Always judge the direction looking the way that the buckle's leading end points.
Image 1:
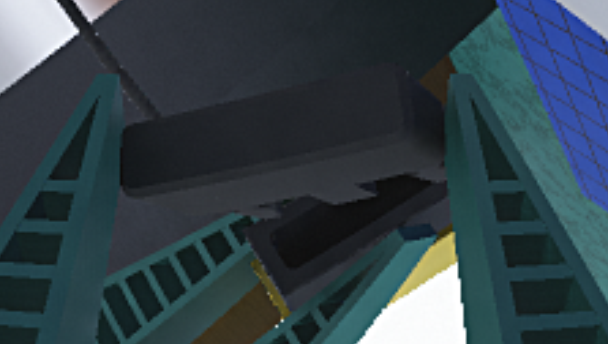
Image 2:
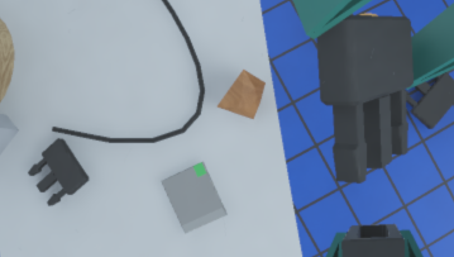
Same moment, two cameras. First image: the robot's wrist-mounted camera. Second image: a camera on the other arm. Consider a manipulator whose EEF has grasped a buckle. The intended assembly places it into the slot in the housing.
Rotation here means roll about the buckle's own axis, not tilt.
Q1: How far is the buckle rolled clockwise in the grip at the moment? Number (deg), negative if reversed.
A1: -8
